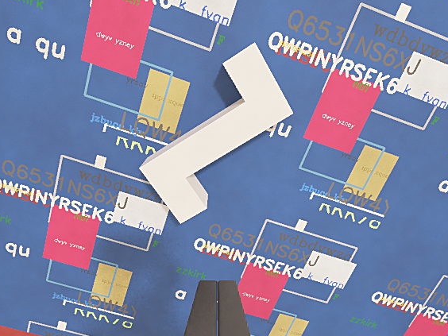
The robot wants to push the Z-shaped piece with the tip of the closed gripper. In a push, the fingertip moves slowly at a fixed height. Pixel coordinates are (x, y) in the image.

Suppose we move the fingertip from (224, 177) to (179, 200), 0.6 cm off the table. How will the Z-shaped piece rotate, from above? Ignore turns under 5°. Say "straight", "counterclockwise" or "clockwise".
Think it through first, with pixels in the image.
In the image, it goes mostly left.
The center of mass is at (214, 137).
The push's line passes below the center of mass.
Pushing left, below the center of mass, turns it clockwise.
Answer: clockwise
